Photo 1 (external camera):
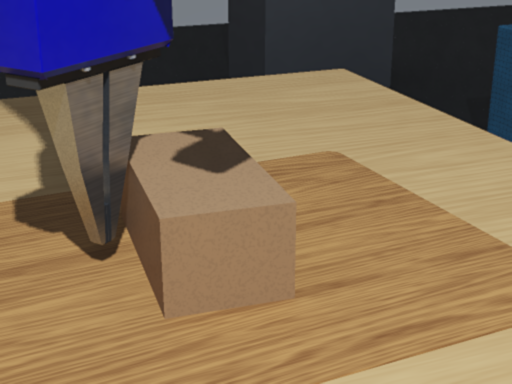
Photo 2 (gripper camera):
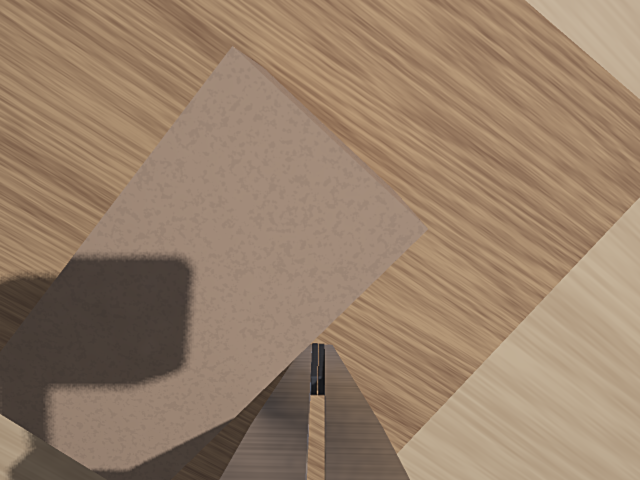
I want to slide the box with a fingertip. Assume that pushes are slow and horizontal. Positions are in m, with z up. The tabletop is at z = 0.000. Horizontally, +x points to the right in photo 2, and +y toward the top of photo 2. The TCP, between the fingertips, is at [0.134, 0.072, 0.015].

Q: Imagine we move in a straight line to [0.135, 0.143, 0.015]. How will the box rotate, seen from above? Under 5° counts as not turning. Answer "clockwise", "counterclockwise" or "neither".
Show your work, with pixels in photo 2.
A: The push goes from [318, 351] to [319, 176].
In photo 2, it goes mostly up.
The center of mass is at [205, 281]. Projected to the push's height, it's at [214, 269].
The push's line passes right of the center of mass.
Pushing up, right of the center of mass, turns it counterclockwise.
Answer: counterclockwise

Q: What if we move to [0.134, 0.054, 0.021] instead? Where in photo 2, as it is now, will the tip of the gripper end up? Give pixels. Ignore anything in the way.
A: [318, 396]

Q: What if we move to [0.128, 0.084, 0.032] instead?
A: [301, 347]

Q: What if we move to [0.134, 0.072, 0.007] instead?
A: [318, 339]

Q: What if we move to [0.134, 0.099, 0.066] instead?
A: [316, 370]
